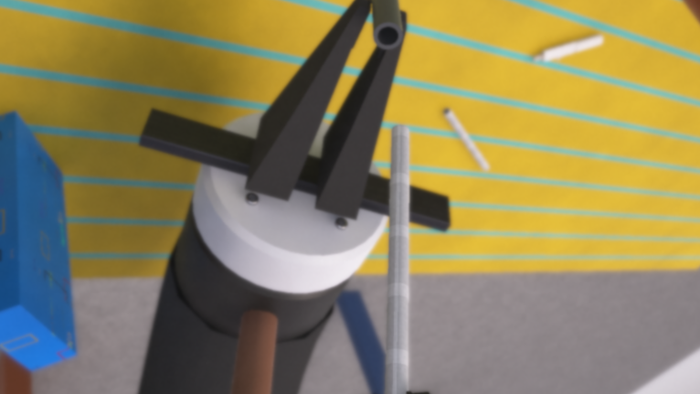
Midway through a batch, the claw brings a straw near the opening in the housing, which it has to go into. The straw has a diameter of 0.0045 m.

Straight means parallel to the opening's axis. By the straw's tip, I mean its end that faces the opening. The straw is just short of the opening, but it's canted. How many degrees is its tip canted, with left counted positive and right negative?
-5°

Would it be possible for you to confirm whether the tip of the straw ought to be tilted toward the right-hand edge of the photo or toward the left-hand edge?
It ought to be tilted toward the left-hand edge.

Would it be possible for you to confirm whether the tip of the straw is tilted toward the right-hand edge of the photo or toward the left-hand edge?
It is tilted toward the right-hand edge.

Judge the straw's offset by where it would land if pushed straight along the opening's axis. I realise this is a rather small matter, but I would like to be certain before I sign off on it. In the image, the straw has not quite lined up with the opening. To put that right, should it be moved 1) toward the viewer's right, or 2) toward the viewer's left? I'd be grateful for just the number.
2

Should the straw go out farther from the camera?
No

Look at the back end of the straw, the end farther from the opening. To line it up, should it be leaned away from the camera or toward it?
Toward it

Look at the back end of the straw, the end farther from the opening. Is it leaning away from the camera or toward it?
Away
